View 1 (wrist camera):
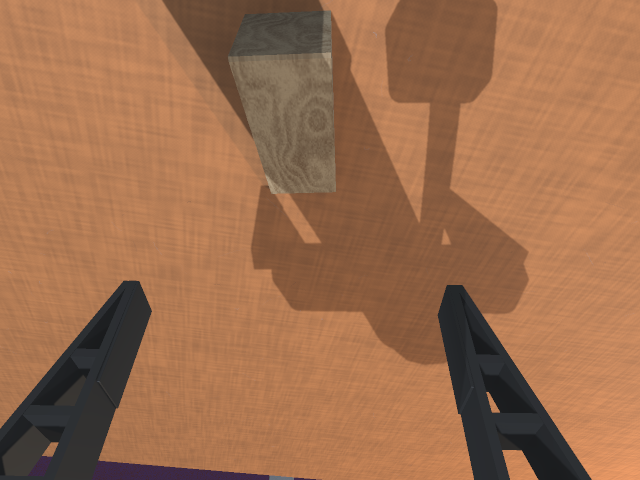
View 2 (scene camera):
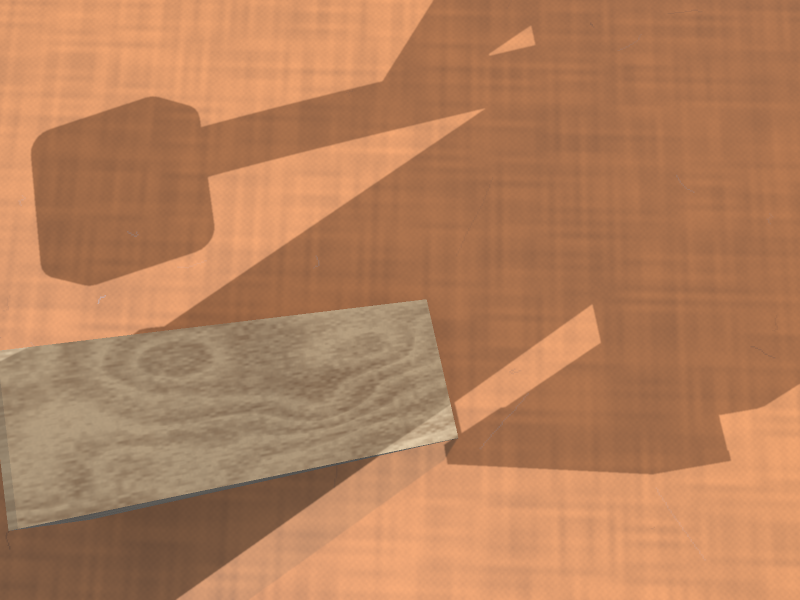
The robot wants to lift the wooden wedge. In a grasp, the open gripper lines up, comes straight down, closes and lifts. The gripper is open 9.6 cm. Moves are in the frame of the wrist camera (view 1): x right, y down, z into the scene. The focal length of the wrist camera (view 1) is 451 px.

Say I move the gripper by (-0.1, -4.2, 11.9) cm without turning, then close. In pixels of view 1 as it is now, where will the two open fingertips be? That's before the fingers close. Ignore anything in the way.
(222, 199) and (385, 201)

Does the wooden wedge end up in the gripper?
No.

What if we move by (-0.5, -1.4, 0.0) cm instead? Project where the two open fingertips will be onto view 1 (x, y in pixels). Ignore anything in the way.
(131, 251) and (427, 255)

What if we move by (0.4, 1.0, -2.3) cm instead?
(130, 344) and (480, 349)

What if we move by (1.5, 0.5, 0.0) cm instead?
(191, 312) and (487, 316)

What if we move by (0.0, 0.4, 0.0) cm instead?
(146, 309) and (441, 313)
